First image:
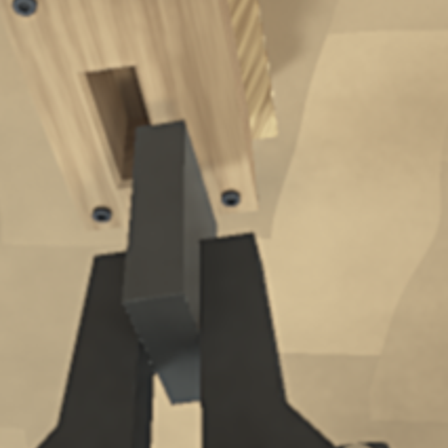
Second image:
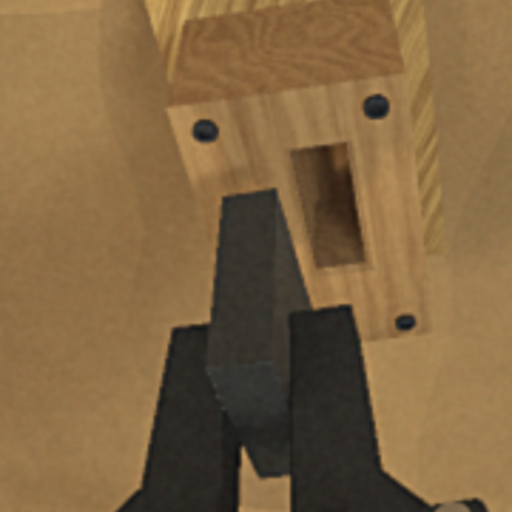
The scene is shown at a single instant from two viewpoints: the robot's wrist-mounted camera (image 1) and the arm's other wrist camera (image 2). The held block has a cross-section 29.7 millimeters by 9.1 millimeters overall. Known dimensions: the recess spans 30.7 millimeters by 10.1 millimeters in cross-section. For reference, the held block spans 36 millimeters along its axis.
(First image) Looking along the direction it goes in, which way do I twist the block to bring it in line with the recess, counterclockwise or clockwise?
Twist it 2.3° clockwise.
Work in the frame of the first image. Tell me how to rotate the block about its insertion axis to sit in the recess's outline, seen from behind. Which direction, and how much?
Clockwise, 2.3 degrees
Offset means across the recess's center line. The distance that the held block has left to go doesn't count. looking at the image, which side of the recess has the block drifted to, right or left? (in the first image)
right
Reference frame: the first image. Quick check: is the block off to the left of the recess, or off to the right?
It's off to the right.
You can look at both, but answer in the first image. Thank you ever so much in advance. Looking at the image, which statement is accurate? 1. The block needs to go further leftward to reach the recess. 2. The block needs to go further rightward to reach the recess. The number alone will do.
1
